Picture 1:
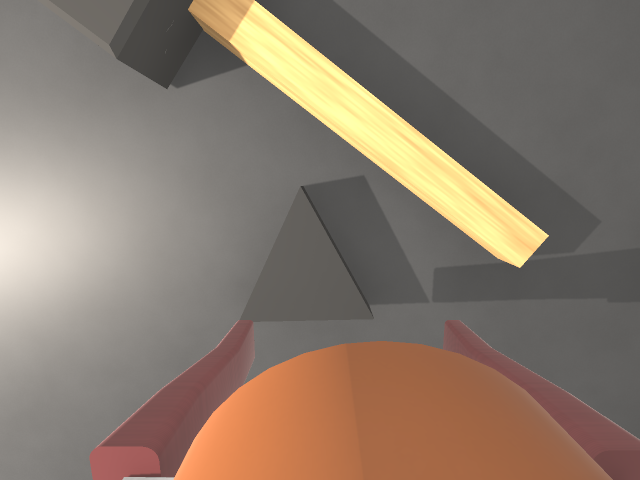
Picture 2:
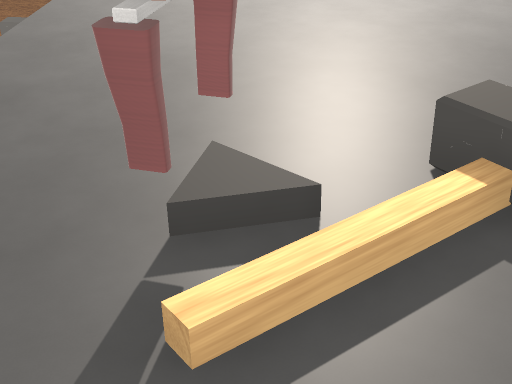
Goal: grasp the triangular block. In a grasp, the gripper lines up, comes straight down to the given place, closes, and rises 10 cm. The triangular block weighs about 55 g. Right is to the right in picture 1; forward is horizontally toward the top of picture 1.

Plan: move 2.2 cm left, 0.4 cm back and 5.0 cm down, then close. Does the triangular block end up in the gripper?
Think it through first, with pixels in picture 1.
Open fingertips: (237, 305) and (375, 305)
Their height above the table: 0.7 cm
Way in: clear.
The fingers overlap it by 1.3 cm from their tips.
Width at the pads: 7.6 cm
Once gripped, the pads press on it head-on.
Weight: about 55 g
Center of mass: (305, 272), 2.1 cm horizontally from the middle of where it's gripped
The pads can hold that.
Answer: Yes.

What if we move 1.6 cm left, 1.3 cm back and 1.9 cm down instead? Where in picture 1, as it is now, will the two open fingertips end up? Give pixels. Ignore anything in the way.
(232, 344) and (396, 344)

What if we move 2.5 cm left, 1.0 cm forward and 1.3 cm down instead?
(208, 308) and (382, 308)

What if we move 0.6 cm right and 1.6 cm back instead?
(269, 371) and (454, 372)
